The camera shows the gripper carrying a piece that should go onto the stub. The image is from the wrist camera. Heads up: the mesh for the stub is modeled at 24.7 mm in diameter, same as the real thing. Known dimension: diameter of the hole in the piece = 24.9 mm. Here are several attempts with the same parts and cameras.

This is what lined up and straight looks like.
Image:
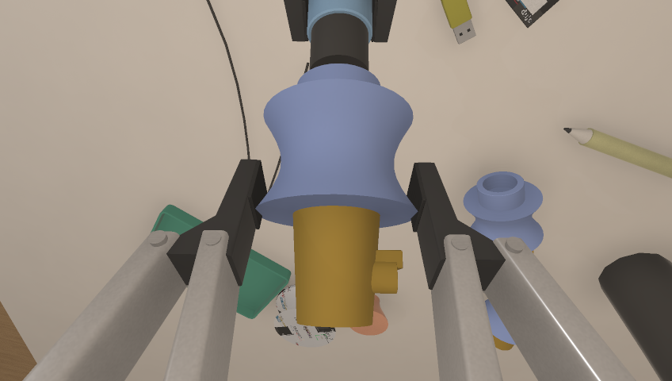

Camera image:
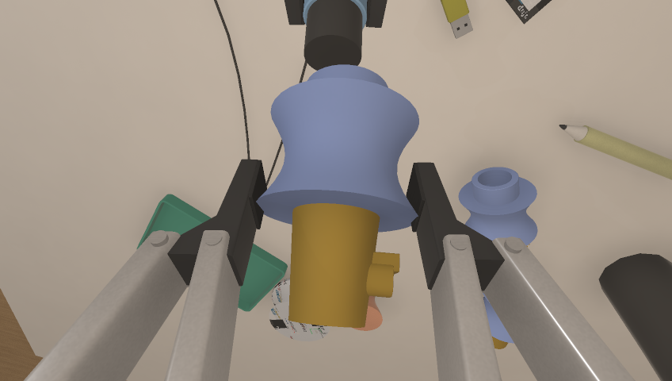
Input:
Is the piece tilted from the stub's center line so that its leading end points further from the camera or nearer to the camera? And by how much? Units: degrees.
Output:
Further, 1 deg

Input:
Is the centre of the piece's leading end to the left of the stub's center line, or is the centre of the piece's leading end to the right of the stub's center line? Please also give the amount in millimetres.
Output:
Right, 6.7 mm

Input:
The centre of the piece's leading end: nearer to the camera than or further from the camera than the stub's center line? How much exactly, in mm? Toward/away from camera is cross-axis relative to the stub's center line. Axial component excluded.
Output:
Further, 0.1 mm

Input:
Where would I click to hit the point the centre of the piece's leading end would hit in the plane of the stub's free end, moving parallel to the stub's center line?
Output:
[348, 57]

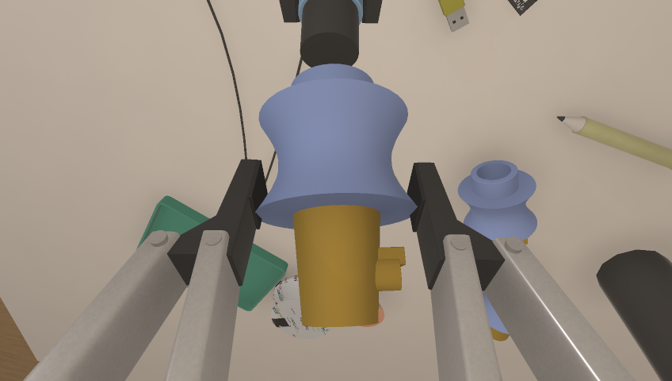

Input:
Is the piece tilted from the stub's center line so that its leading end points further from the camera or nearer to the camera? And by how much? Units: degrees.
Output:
Further, 1 deg

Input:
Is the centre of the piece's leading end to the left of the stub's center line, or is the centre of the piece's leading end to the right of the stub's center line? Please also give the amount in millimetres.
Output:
Right, 1.7 mm

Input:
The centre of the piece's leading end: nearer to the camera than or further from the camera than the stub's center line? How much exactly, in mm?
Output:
Further, 1.3 mm

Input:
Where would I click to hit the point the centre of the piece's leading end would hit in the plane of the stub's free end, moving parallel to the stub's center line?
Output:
[333, 56]

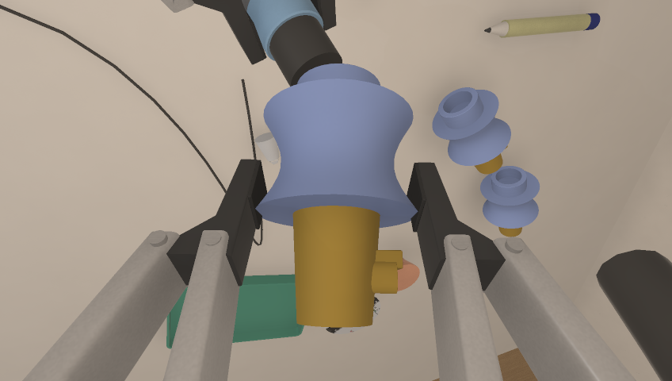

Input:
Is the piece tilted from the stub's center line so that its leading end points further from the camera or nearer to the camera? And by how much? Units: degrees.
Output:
Further, 12 deg

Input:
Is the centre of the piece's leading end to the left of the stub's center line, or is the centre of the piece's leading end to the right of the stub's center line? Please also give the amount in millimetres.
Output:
Right, 4.3 mm

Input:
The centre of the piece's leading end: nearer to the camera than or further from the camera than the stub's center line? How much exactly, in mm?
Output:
Nearer, 1.4 mm

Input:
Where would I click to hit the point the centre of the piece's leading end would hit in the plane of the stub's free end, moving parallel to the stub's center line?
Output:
[324, 67]

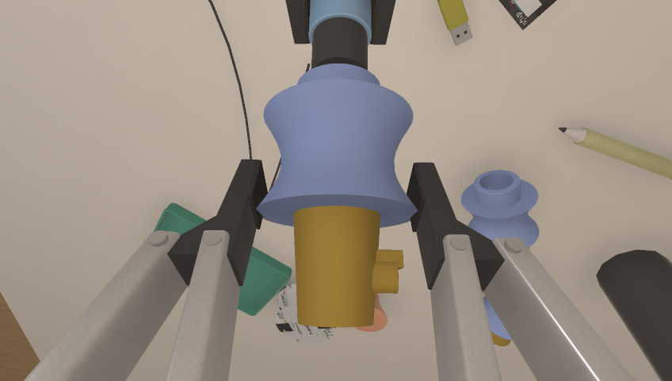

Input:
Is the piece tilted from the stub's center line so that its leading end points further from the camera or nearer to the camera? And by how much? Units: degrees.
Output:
0 deg

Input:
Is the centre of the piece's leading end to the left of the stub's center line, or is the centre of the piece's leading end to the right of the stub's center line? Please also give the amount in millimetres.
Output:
Left, 0.2 mm

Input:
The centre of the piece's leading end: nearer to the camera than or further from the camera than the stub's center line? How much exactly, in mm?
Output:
Nearer, 5.4 mm

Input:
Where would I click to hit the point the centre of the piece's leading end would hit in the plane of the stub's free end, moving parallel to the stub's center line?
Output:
[339, 68]
